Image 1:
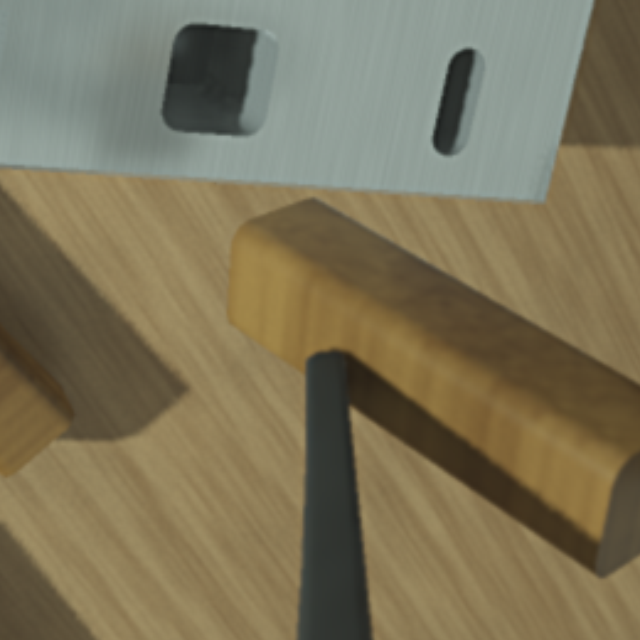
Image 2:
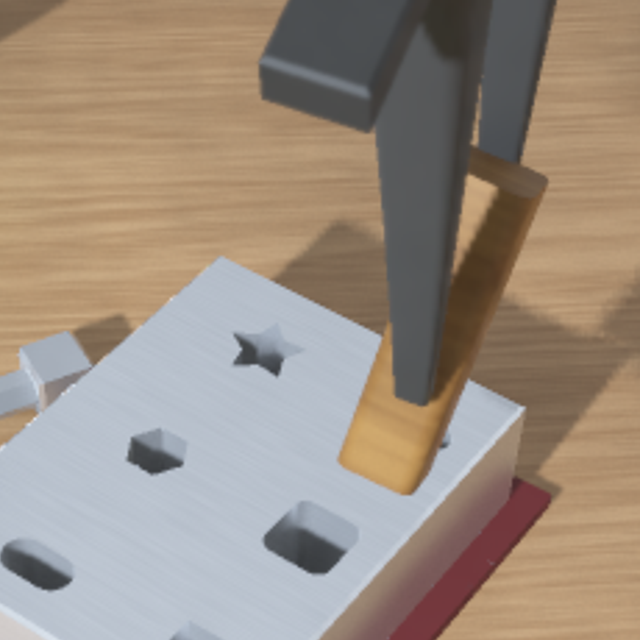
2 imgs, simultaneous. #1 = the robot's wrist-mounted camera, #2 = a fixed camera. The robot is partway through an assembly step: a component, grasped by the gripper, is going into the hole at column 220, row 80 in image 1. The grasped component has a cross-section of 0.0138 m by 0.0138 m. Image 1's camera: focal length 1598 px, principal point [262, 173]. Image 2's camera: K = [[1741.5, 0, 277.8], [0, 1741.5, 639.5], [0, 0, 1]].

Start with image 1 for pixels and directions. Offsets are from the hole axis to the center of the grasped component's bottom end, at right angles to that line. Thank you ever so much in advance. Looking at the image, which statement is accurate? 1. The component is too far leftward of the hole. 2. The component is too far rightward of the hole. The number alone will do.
1

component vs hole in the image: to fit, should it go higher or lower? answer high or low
high

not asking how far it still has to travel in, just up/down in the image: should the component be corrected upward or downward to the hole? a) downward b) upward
b

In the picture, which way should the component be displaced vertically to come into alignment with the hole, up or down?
Up

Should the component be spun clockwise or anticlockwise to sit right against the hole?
clockwise

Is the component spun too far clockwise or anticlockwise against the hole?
anticlockwise

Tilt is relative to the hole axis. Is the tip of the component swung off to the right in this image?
No.

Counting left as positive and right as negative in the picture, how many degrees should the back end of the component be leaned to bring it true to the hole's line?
21°

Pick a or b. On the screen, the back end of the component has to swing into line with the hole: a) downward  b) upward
b

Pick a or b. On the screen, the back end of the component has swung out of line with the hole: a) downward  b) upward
a
